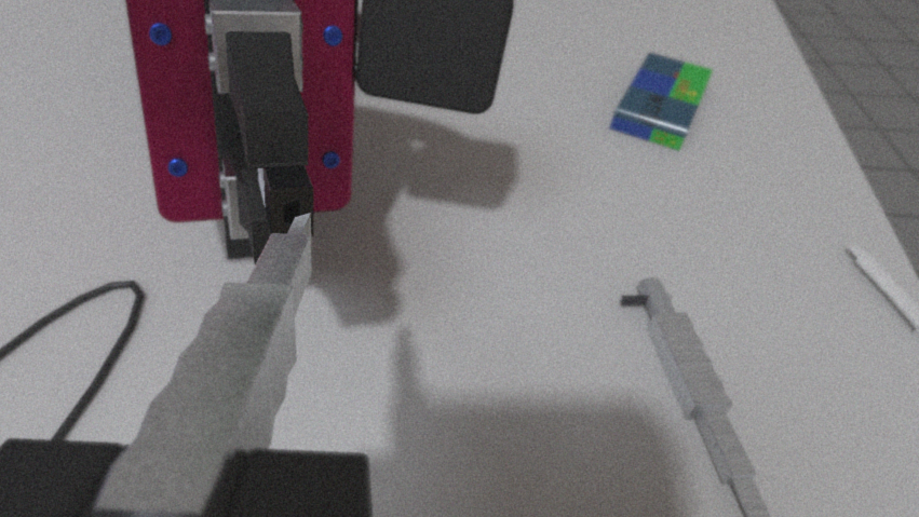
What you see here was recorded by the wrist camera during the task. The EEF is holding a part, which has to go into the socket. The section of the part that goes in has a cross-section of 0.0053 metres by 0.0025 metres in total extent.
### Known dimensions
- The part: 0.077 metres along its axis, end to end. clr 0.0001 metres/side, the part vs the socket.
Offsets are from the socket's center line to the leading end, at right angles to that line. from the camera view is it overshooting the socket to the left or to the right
to the right
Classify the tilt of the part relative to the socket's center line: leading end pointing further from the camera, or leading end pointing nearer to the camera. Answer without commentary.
Further
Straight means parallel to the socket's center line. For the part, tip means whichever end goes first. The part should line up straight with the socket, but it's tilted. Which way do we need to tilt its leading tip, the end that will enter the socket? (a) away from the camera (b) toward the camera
b
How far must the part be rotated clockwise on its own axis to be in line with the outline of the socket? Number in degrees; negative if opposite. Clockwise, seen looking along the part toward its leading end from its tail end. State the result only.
2
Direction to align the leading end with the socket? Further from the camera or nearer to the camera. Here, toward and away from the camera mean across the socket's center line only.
Further
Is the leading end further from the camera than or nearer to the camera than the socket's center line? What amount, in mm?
Nearer, 3.5 mm
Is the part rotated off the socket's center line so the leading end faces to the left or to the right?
Right
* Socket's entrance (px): [292, 214]
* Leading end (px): [303, 226]
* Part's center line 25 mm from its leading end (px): [269, 304]
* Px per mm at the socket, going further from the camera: 4.8
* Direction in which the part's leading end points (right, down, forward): [0.02, -0.43, 0.90]
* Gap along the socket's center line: 11.1 mm
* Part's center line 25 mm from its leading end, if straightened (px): [334, 322]
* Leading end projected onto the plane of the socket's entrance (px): [293, 195]
